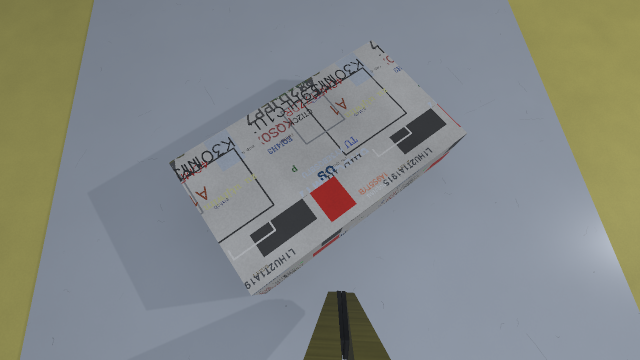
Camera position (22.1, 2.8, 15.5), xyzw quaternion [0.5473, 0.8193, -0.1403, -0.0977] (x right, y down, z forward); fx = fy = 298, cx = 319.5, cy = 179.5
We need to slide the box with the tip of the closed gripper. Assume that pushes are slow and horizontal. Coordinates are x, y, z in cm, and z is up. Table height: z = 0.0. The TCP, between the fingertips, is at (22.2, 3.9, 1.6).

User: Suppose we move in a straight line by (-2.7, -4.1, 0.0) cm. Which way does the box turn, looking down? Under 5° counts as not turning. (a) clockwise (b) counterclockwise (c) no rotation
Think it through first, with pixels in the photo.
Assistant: The push goes from (340, 298) to (280, 208).
In the photo, it goes mostly up.
The center of mass is at (320, 162).
The push's line passes left of the center of mass.
Pushing up, left of the center of mass, turns it clockwise.
Answer: a
